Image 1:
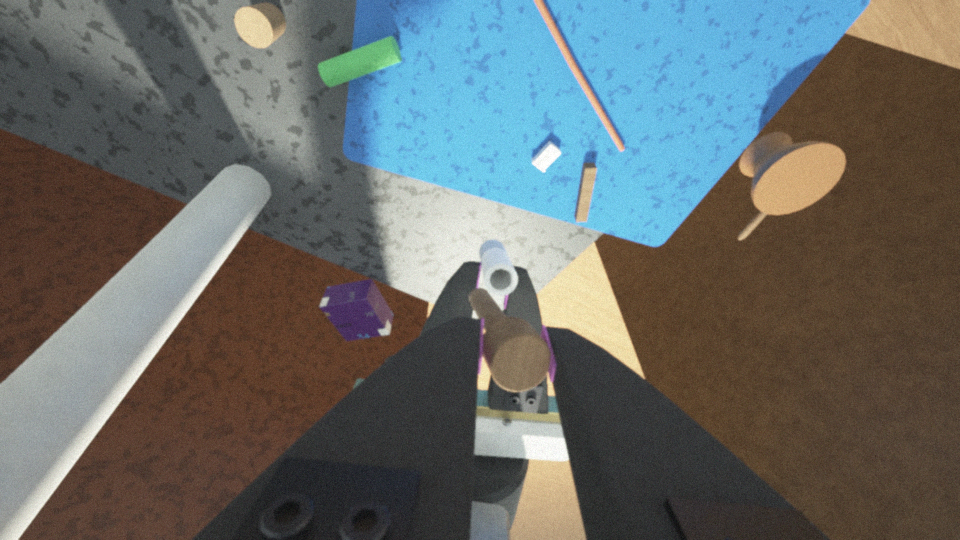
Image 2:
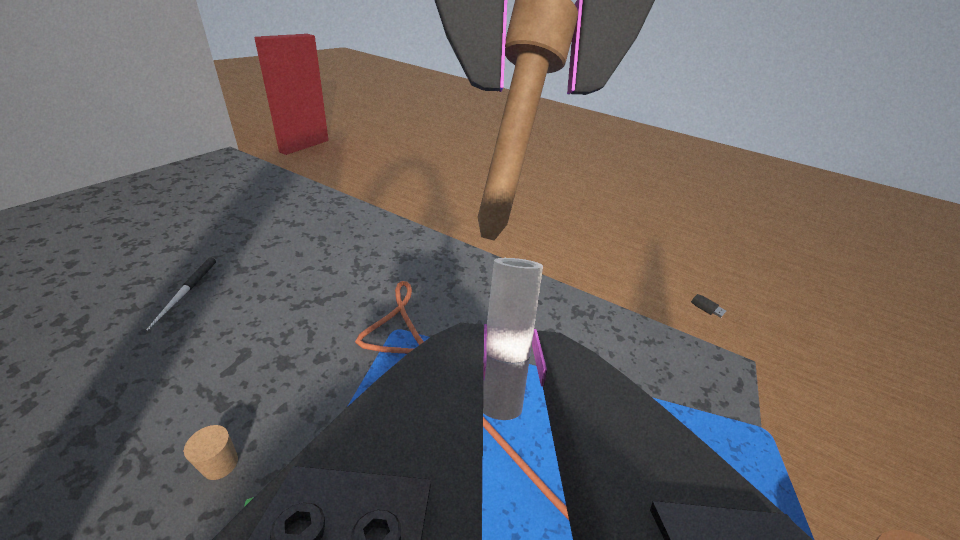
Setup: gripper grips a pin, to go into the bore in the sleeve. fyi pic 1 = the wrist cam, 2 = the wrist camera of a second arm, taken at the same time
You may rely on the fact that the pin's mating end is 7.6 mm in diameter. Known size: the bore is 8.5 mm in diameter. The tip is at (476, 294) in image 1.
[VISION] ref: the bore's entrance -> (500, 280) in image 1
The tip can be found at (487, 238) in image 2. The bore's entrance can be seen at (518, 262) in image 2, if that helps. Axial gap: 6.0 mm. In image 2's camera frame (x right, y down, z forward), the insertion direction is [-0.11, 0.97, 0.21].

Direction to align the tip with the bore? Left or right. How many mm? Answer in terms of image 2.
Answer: 8.5 mm right
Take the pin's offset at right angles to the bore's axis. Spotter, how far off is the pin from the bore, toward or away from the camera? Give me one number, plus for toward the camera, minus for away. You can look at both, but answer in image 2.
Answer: +5.0 mm
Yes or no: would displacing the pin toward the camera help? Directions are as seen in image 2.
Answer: No
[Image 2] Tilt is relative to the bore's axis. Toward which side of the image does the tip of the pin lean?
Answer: Left
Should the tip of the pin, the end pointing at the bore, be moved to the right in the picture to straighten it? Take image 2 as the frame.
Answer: Yes
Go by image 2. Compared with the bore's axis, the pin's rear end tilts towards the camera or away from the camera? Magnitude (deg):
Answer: 5° away
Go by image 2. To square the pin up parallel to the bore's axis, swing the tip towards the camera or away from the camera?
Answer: away
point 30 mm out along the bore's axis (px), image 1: (510, 312)
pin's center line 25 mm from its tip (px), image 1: (492, 318)
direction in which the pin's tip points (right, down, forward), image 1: [-0.20, -0.23, 0.95]
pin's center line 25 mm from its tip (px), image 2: (513, 136)
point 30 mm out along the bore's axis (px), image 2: (534, 143)
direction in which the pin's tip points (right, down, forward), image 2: [-0.24, 0.96, 0.13]
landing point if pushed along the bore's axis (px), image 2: (485, 262)
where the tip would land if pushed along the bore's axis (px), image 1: (476, 288)
